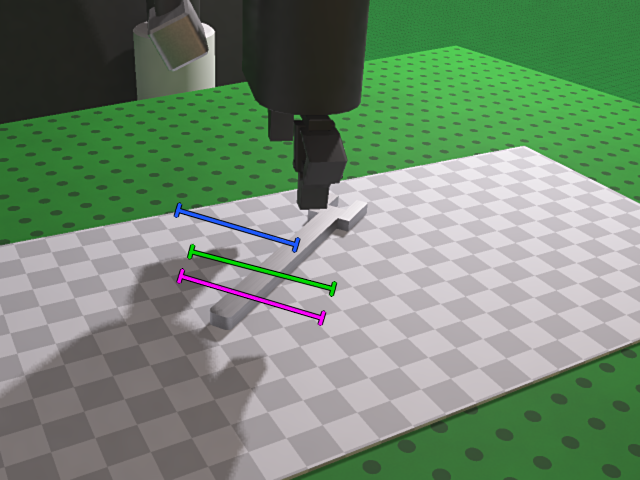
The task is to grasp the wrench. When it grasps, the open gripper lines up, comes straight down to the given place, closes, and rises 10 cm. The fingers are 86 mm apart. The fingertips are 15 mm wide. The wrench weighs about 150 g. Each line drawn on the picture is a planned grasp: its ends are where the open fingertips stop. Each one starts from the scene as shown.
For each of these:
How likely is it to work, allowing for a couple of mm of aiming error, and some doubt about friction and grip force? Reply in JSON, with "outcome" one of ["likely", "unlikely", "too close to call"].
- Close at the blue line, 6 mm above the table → {"outcome": "unlikely"}
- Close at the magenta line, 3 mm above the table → {"outcome": "likely"}
